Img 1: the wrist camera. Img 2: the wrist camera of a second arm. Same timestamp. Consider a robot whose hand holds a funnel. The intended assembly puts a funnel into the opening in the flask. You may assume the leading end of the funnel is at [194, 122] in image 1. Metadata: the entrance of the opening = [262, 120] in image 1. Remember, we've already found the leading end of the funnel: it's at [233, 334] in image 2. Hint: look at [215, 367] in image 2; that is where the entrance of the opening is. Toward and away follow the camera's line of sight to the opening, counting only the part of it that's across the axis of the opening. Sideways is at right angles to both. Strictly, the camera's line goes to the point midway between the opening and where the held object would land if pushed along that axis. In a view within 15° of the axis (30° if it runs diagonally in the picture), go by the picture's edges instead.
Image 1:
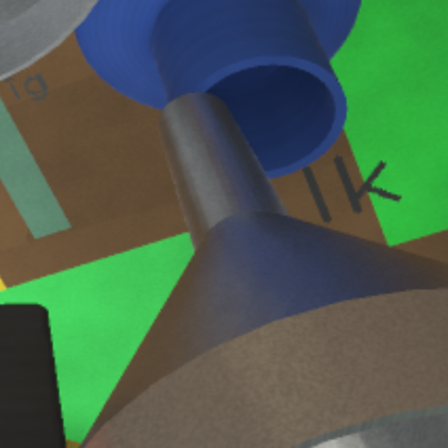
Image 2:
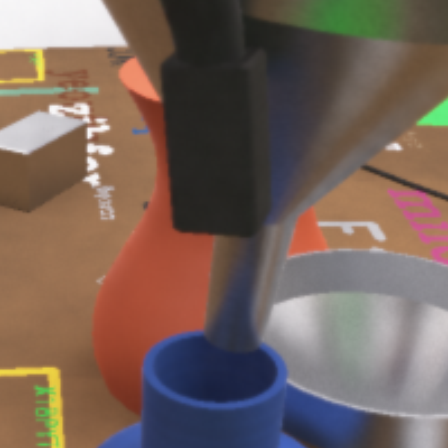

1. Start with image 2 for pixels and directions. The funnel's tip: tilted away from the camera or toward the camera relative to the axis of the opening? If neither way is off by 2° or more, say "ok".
Away

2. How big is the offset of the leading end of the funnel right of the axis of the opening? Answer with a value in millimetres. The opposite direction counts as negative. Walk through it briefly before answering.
Tip at [233, 334], opening at [215, 367]
Gap along the axis ≈ 0.7 mm
Pushed straight in, it lands at [233, 338]
Its miss has a component of 15.7 px right
Scale that way ≈ 6.59 px/mm
Offset = 15.7 / 6.59 = 2.4 mm
Answer: 2.4

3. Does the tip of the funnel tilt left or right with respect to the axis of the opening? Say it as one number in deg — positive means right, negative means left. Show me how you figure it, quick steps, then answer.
Tip at [233, 334]
50 mm back along its center line: [292, 27]
If it were straight, that would be at [255, 18]
The difference has a component of 37.0 px right
At about 7.56 px/mm, that's 37.0 / 7.56 = 4.9 mm
Its tail end leans asin(4.9 / 50) = 6° that way, so its tip points left
Answer: -6

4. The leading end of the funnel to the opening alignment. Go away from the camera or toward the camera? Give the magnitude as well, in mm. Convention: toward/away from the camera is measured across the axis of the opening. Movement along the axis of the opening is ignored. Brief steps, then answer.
Image 2: tip at [233, 334], opening at [215, 367]
Image 1: tip at [194, 122], opening at [262, 120]
Let g be the gap along the axis, d the offset away from image 2's camera, and s the offset to the right in image 2
s ≈ 2.4 mm
In image 2 it looks 5.2 mm out along the axis: 0.84 g + 0.54 d = 5.2
In image 1 it looks -8.1 mm across the axis (right is positive): -0.98 d + 0.18 s = -8.1
Solving: g = 0.6 mm, d = 8.7 mm
Answer: Toward, 8.7 mm
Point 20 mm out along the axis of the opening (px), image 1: [310, 244]
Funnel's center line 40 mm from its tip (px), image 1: [304, 376]
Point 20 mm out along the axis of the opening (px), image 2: [223, 246]
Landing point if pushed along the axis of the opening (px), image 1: [192, 118]

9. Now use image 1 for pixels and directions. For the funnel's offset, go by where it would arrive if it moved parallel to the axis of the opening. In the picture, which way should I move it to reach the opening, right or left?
right
